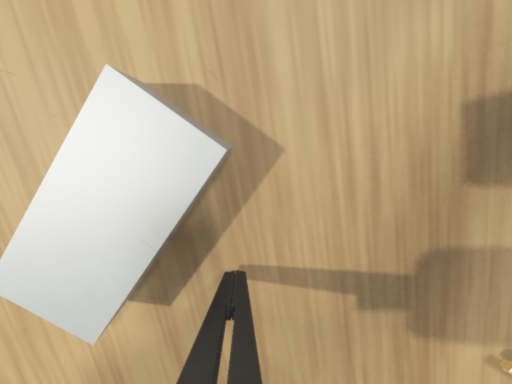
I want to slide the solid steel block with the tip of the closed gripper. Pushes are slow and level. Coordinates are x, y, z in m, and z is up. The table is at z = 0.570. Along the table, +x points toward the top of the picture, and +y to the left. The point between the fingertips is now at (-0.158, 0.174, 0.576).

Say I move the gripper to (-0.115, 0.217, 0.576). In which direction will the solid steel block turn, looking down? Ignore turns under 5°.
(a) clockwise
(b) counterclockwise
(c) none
b
